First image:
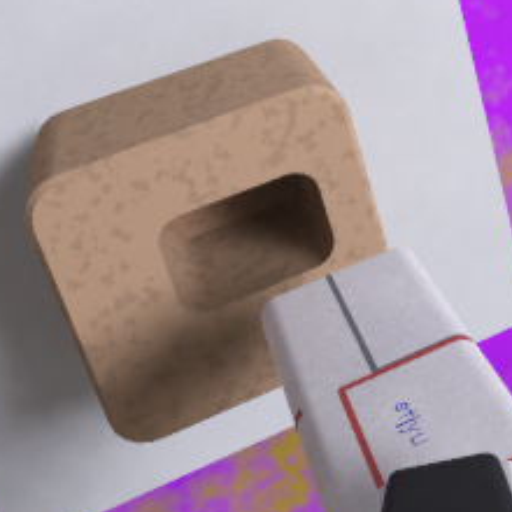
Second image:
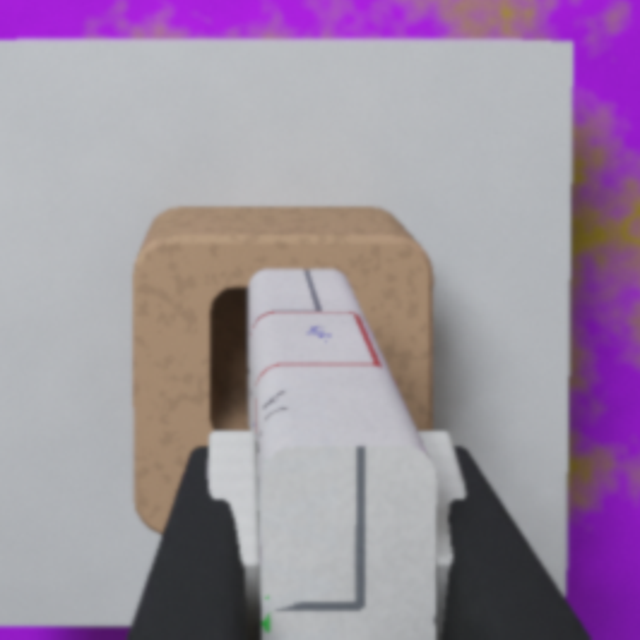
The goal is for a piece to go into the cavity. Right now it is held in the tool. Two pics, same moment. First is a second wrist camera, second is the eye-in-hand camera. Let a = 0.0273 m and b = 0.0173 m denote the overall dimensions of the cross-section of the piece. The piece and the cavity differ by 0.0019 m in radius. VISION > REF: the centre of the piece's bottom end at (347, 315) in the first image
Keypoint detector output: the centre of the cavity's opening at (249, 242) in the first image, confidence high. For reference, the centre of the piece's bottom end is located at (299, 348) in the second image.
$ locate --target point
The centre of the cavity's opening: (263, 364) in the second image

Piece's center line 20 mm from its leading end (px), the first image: (385, 391)
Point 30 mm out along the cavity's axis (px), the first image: (282, 335)
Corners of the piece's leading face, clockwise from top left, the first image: (255, 305), (410, 240), (433, 324), (284, 390)
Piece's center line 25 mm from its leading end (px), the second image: (310, 401)
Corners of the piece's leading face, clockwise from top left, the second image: (248, 269), (349, 269), (349, 426), (248, 426)
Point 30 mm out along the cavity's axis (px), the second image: (268, 424)
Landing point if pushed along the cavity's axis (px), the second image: (290, 308)
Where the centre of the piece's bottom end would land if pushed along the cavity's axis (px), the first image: (312, 244)

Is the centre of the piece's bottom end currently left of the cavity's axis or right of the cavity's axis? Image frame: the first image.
Right

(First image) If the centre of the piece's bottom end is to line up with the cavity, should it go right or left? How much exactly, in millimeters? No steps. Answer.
10.8 mm left

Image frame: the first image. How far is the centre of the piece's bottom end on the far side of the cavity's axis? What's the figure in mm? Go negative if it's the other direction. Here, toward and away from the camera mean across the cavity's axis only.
6.2

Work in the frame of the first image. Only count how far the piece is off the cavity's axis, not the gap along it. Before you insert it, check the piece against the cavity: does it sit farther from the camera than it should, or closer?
Farther
